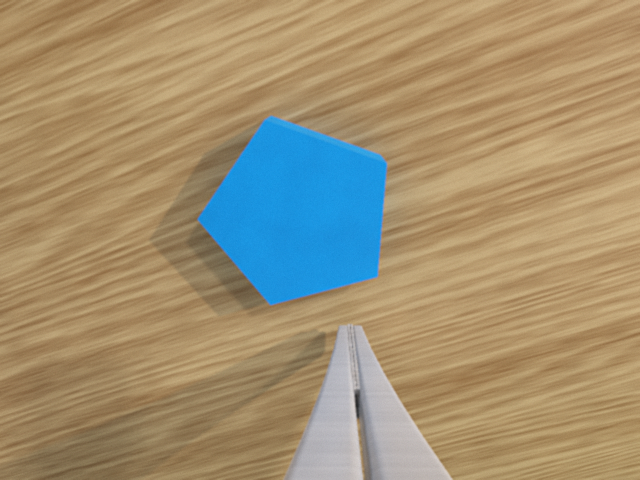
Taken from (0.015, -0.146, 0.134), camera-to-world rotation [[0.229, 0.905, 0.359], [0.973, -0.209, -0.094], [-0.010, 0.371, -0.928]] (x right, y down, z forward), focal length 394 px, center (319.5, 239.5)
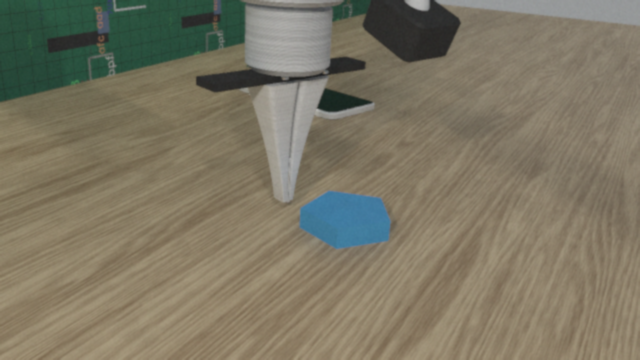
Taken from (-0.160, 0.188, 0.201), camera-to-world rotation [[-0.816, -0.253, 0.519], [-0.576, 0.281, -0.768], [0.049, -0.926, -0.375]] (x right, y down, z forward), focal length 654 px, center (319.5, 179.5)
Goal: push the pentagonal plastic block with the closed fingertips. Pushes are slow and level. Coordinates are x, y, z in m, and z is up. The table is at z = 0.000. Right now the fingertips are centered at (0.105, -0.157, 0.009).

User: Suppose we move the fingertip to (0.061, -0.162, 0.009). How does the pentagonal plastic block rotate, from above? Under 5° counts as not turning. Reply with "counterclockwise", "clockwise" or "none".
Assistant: none
